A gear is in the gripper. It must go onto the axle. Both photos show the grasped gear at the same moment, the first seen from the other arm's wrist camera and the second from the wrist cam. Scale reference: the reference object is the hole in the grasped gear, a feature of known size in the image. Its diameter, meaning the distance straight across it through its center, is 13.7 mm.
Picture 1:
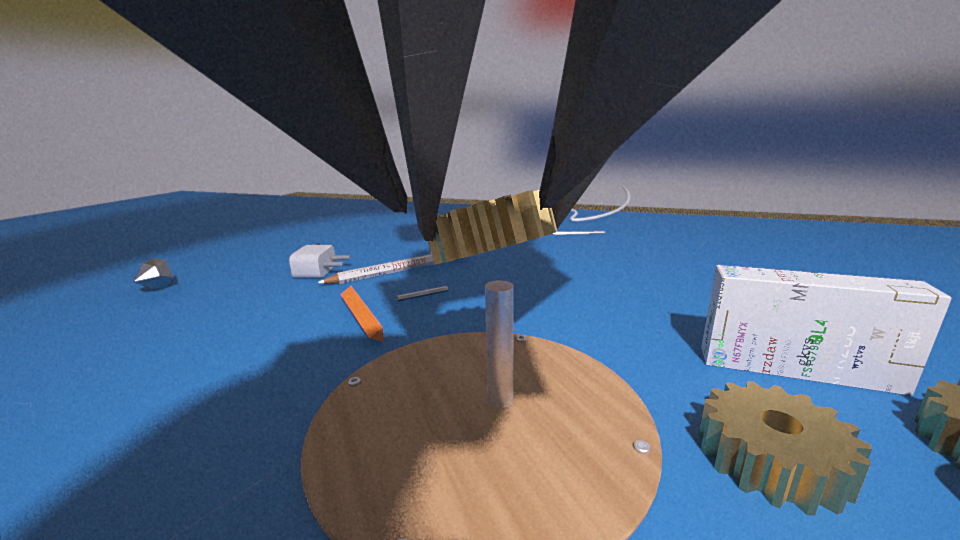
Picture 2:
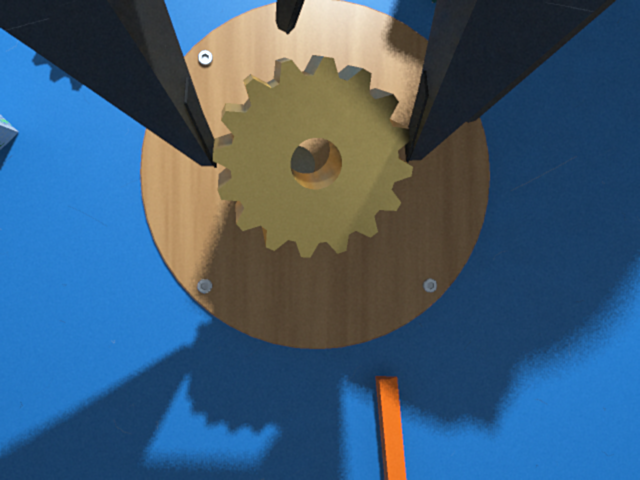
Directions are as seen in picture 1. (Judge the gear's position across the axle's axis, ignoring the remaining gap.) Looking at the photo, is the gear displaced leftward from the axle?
Yes

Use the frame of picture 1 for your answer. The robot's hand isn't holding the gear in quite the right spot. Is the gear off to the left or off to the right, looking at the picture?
It's off to the left.
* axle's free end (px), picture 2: (295, 164)
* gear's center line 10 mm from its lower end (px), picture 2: (312, 157)
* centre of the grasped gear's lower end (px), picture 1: (494, 248)

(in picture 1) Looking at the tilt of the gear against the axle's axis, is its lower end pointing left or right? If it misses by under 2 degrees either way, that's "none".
right

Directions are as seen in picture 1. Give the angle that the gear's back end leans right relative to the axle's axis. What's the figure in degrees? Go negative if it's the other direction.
-14
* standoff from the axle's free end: 0.0180 m
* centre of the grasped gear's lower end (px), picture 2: (306, 150)
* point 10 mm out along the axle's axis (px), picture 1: (499, 264)
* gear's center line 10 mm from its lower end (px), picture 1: (488, 225)

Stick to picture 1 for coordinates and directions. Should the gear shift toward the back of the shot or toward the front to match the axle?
Toward the back

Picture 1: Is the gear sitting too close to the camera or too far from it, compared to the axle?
Too close
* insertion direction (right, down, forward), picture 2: [-0.08, -0.01, 1.00]
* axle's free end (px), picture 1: (499, 285)

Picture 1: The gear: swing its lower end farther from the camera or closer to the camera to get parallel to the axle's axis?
farther
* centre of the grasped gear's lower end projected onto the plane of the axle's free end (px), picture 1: (495, 288)
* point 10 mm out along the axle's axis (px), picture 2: (296, 160)
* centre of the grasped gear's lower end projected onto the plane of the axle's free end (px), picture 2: (304, 159)

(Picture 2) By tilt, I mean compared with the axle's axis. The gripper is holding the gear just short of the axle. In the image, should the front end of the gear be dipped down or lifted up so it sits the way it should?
down

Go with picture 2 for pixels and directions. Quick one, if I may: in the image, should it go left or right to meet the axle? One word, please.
left

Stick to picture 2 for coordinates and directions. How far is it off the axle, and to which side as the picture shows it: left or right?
2.7 mm to the right
